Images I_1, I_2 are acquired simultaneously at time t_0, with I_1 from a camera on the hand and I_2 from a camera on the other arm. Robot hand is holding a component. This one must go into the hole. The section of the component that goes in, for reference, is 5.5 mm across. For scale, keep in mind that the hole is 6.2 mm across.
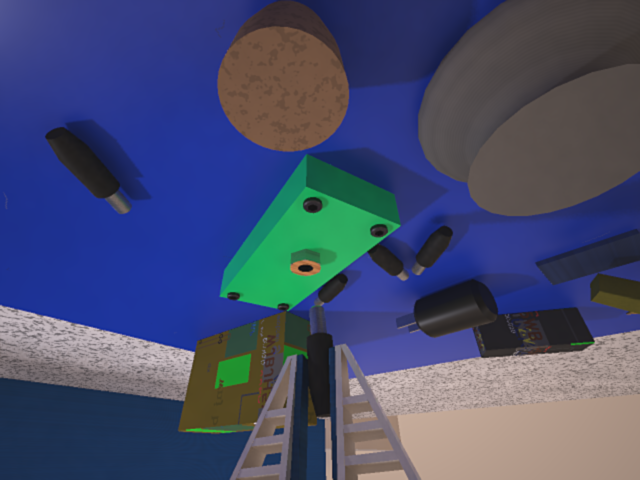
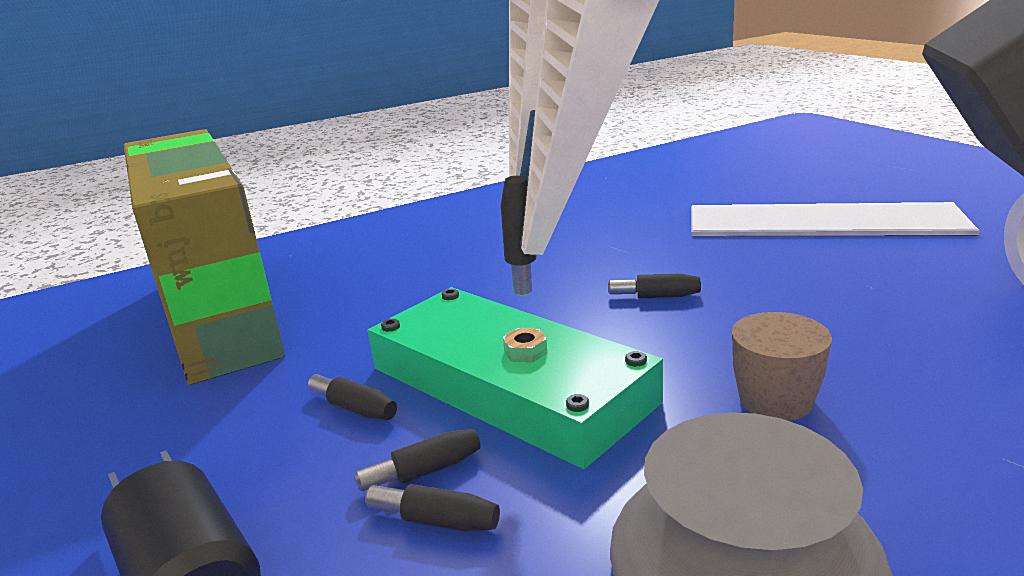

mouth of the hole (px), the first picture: [305, 268]
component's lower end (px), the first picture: [316, 307]
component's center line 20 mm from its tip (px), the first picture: [321, 365]
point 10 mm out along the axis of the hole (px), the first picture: [305, 291]
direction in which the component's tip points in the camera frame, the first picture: [-0.08, -0.78, 0.62]
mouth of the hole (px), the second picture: [524, 337]
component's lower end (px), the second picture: [522, 292]
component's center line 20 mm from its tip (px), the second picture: [518, 228]
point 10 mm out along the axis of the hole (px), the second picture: [521, 307]
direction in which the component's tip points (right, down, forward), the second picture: [0.06, 0.87, 0.50]
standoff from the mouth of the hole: 17 mm
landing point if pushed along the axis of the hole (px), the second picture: [527, 345]
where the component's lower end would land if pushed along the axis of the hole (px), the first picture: [316, 266]

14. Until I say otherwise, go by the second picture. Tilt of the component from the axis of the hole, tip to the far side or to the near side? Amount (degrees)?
5 deg to the far side

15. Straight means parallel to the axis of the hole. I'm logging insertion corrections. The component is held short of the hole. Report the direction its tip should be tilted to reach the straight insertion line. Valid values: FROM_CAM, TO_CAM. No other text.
TO_CAM

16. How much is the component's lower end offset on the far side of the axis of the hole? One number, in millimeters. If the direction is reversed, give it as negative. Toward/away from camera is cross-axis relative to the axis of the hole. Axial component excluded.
-5

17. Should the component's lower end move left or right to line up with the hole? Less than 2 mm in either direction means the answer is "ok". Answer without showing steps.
ok
